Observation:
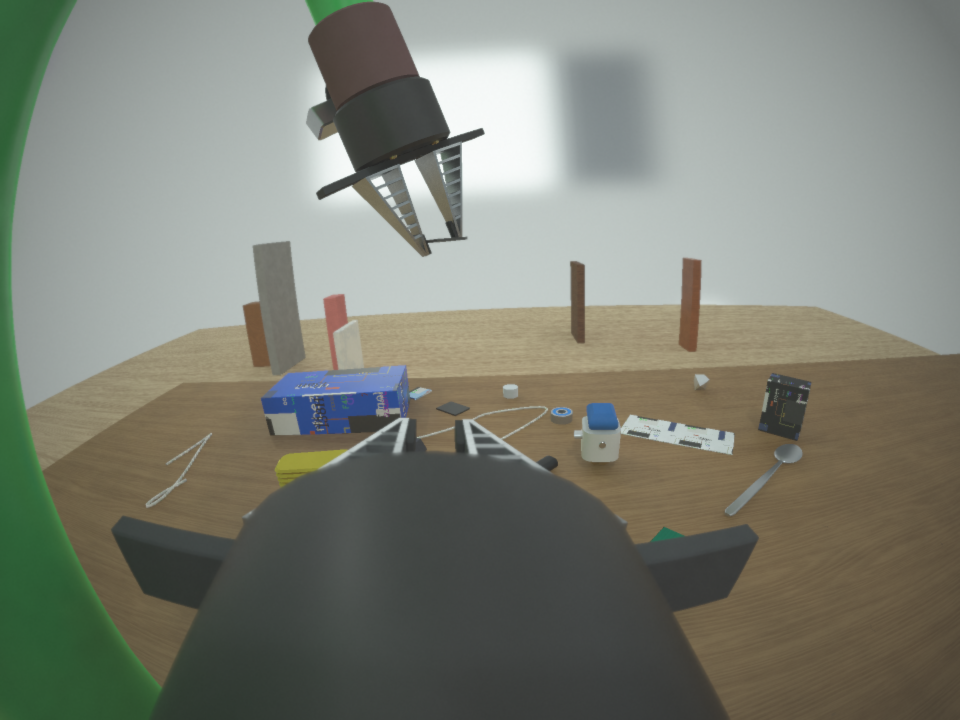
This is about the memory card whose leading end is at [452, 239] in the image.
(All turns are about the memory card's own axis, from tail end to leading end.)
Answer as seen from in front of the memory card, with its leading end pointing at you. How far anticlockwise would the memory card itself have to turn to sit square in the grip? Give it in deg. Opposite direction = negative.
20.1

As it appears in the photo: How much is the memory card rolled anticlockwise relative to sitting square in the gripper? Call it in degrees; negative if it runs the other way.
-20.1

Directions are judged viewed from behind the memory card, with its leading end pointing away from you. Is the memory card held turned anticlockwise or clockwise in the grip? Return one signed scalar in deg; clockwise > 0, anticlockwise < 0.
-20.1

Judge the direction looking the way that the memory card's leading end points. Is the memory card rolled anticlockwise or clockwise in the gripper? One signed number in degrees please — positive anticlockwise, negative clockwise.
20.1
